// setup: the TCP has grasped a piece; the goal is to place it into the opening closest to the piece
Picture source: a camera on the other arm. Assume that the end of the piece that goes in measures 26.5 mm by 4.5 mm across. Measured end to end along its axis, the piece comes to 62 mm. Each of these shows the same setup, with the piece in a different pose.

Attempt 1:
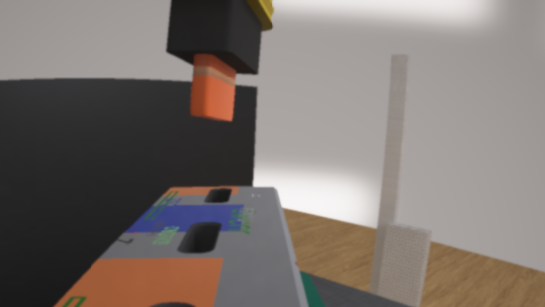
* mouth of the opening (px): (201, 235)

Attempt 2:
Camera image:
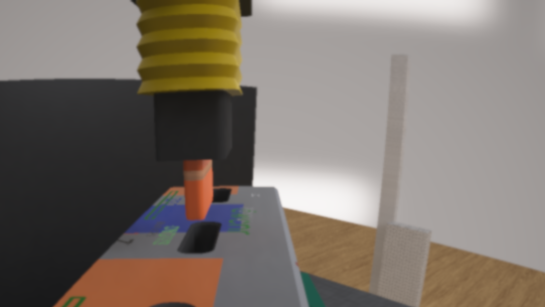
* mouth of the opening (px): (201, 235)

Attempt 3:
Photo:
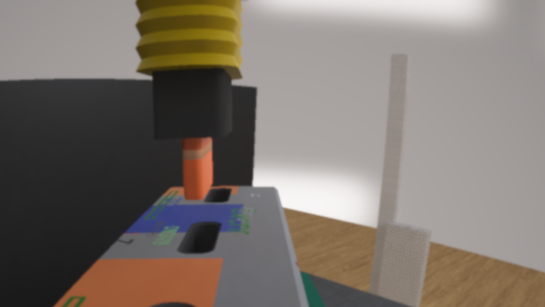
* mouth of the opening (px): (201, 235)

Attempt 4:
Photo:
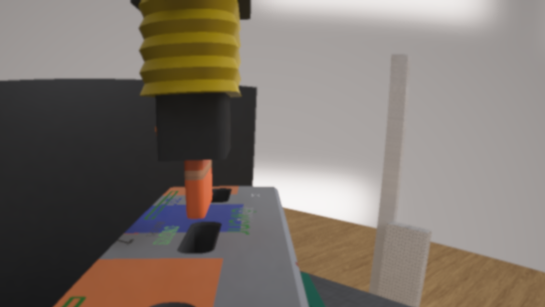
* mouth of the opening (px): (201, 235)

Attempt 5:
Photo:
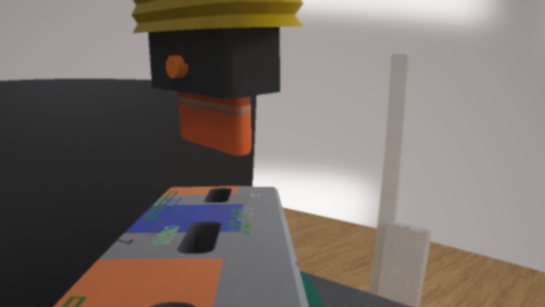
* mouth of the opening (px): (201, 235)
